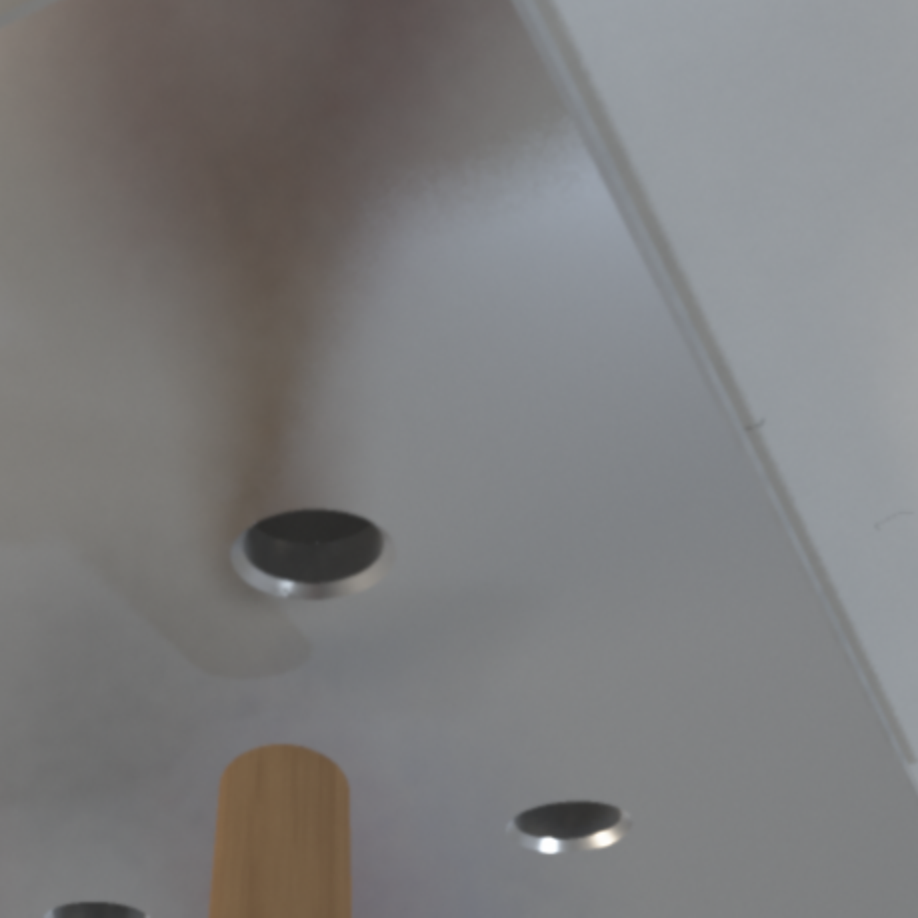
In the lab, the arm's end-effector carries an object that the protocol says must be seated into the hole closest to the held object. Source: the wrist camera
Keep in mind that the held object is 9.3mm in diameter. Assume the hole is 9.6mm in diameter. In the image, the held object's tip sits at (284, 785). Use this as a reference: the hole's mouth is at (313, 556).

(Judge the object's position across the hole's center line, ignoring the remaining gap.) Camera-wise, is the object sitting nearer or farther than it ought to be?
farther
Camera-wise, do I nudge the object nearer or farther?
nearer
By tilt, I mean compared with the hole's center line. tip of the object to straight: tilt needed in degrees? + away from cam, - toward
-17°
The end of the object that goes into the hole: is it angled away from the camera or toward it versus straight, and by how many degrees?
Away from the camera, 17°
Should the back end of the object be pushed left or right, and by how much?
Right, 2°
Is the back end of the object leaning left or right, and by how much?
Left, 2°
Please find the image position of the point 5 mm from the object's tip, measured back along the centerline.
(282, 846)
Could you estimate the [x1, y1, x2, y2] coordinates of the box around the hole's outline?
[243, 516, 384, 593]
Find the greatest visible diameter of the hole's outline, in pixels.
142
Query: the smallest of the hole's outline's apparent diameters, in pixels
77
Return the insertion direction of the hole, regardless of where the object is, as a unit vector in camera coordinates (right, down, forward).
[0.01, -0.68, 0.73]
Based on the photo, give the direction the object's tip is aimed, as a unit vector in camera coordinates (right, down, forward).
[0.05, -0.44, 0.89]
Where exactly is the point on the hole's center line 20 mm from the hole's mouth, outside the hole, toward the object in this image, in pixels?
(324, 865)
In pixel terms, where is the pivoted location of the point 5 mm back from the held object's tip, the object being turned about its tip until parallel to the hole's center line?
(285, 858)
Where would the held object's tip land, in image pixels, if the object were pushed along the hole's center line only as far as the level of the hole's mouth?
(282, 675)
